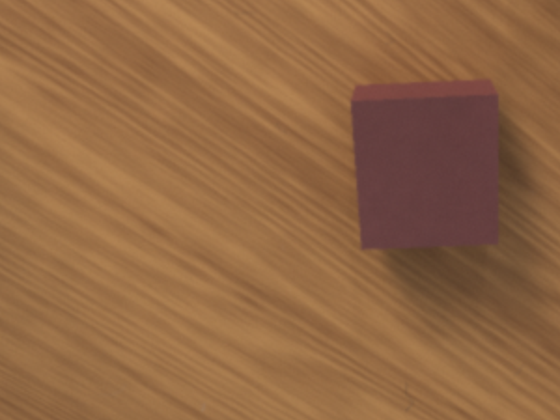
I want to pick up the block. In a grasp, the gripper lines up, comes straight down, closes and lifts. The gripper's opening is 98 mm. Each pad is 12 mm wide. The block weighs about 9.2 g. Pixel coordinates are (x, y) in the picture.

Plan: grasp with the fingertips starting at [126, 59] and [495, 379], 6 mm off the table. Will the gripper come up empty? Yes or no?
Yes
